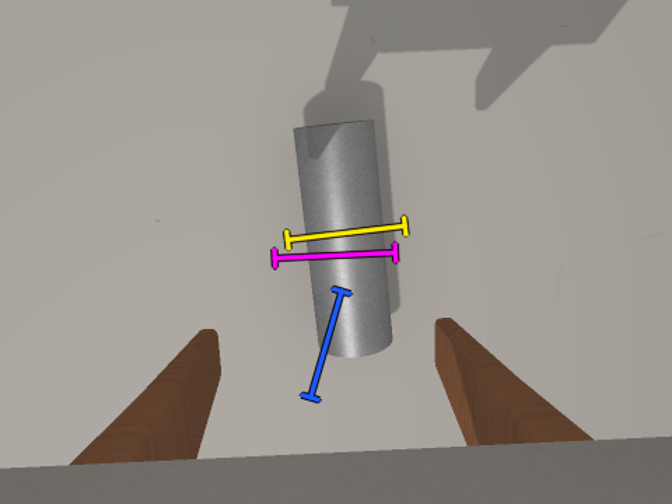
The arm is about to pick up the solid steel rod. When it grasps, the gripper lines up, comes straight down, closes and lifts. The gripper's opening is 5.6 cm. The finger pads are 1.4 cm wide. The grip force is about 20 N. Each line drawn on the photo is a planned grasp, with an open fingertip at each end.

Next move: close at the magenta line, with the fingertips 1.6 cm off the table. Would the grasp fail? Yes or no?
No
